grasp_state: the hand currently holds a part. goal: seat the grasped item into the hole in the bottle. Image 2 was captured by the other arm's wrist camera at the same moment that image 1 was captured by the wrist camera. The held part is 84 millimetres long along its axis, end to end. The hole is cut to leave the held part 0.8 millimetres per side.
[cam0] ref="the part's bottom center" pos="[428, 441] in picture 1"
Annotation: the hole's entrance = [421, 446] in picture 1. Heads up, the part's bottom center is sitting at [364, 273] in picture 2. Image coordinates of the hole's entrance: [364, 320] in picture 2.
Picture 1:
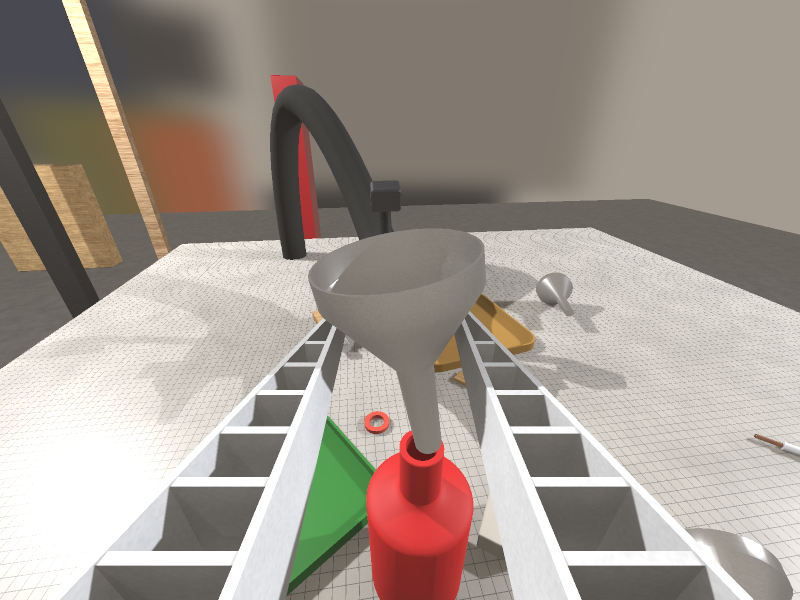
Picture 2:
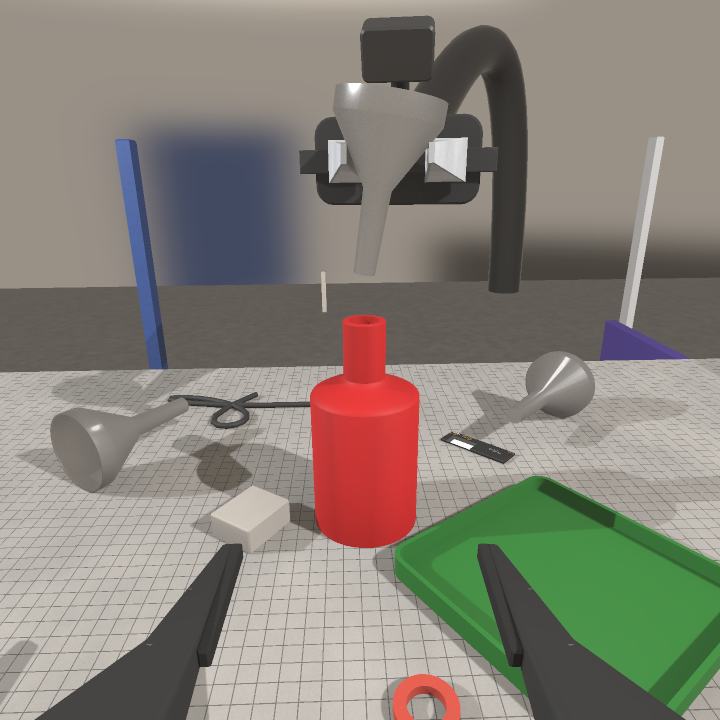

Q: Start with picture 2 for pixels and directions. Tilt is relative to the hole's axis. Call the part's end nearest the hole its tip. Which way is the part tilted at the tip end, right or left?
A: Left
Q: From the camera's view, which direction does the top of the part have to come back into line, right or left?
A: Left
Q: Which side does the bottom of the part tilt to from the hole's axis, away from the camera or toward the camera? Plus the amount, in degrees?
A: away, 1°
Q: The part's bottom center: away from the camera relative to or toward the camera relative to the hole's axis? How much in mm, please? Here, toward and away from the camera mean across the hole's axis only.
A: away, 14 mm
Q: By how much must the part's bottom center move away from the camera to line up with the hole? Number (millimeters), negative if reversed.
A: -14
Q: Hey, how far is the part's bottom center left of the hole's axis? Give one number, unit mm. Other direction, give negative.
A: 0
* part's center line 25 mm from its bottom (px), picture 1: [420, 398]
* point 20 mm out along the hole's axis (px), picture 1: [423, 417]
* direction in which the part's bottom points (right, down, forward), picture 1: [0.16, 0.88, 0.46]
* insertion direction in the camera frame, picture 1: [0.00, 0.88, 0.47]
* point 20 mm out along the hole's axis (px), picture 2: [364, 280]
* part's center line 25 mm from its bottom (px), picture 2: [371, 224]
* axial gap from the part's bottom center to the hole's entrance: 21 mm
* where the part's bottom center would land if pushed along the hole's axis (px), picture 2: [364, 313]
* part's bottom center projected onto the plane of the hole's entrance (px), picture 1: [426, 473]
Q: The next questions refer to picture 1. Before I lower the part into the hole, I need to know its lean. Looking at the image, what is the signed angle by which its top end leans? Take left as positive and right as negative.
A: 9°
